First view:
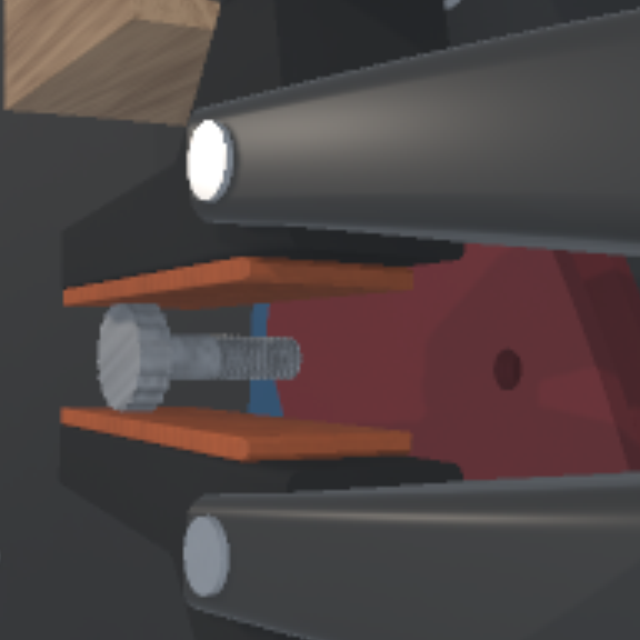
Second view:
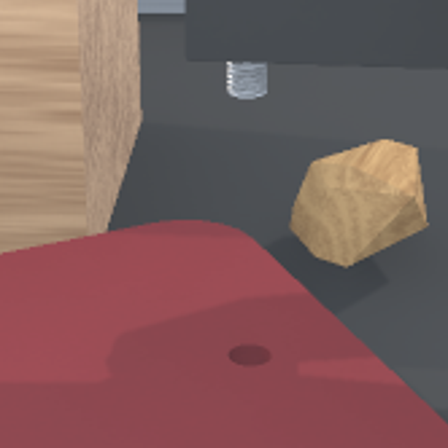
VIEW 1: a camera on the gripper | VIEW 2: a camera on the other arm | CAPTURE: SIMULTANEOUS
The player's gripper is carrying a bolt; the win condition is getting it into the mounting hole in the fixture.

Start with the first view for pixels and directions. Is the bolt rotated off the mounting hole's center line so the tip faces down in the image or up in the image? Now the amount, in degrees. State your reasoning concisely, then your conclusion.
Tip at (290,358)
10 mm back along its center line: (198,357)
If it were straight, that would be at (198,357)
The difference has a component of 0.0 px up in the image
At about 11.32 px/mm, that's 0.0 / 11.32 = 0.0 mm
Its rear end leans asin(0.0 / 10) = 0° that way
Answer: 0°
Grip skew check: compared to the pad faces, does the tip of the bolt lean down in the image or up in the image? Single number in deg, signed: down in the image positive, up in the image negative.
0
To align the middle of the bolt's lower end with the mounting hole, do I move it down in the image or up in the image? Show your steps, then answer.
Tip at (290,358), mounting hole at (507,369)
Gap along the axis ≈ 29.7 mm
Pushed straight in, it lands at (506,361)
Its miss has a component of 8.2 px up in the image
Scale that way ≈ 9.38 px/mm
Offset = 8.2 / 9.38 = 0.9 mm
Answer: Down
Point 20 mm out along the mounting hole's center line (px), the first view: (371,368)
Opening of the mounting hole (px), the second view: (249,355)
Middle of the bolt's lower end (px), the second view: (247,91)
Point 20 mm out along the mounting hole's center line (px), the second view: (248,183)
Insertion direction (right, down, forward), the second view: [0.07, 0.92, 0.39]
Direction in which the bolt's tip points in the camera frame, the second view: [0.07, 0.92, 0.39]
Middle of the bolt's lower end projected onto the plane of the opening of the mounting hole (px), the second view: (249,350)
